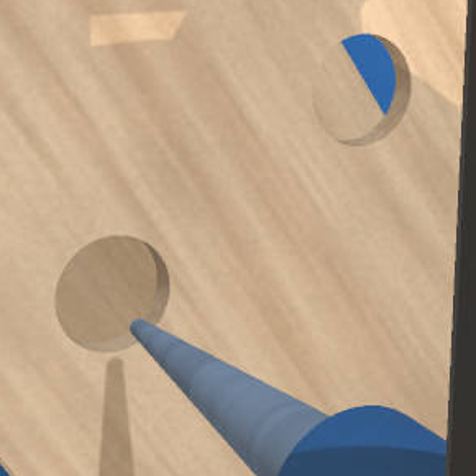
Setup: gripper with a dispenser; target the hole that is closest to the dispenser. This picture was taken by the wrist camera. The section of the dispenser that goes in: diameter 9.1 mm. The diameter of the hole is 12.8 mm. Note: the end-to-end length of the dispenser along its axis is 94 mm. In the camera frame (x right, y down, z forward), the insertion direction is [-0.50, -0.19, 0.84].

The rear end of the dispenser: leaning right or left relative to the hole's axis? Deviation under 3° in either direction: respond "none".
none

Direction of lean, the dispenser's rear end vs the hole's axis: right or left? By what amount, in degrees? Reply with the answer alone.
0°

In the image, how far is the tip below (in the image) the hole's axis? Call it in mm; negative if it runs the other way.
1.6

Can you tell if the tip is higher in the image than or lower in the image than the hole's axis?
Lower
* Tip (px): (138, 327)
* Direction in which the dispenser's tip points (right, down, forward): [-0.50, -0.19, 0.85]
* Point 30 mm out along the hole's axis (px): (234, 384)
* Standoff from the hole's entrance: 6.9 mm
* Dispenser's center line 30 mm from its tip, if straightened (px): (268, 427)
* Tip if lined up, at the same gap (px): (138, 312)
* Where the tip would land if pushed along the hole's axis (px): (113, 308)
